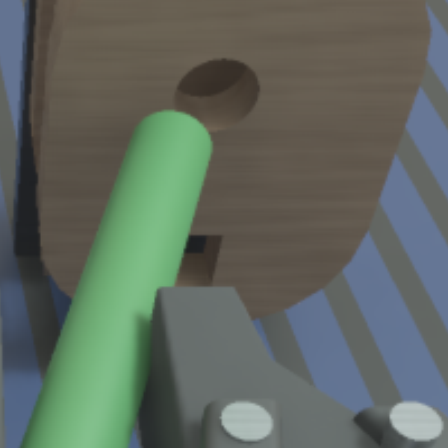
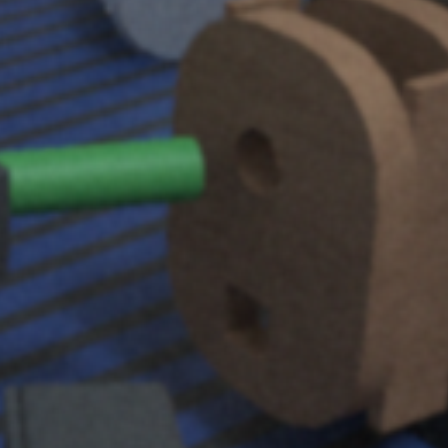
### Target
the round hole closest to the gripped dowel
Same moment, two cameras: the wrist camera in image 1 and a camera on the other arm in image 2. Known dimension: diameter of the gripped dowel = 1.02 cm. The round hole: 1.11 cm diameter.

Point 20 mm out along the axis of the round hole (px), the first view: (241,193)
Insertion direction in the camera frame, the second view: [0.87, -0.18, 0.45]
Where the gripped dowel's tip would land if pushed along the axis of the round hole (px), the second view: (230,158)
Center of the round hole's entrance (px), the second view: (257,161)
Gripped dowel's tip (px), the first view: (171,145)
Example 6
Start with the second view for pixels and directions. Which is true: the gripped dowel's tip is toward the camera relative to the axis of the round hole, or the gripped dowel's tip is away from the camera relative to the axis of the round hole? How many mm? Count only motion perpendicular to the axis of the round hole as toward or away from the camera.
6.7 mm away
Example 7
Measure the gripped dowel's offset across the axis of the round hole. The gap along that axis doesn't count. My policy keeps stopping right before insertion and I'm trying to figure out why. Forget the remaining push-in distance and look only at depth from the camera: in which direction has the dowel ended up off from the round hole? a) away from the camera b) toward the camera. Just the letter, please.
a
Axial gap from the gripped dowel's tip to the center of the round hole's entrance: 7.9 mm
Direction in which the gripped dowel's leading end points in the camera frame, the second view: [0.98, -0.07, 0.19]
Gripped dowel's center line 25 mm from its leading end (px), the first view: (130,271)
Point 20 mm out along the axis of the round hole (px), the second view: (156,189)
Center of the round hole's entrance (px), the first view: (216,95)
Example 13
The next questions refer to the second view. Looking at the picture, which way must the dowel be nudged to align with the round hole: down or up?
Down
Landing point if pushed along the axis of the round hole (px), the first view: (163,109)
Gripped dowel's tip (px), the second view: (191,169)
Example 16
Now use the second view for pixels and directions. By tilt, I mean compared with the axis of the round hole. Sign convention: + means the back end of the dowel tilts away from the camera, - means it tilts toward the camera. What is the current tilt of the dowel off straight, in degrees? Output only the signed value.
+15.0
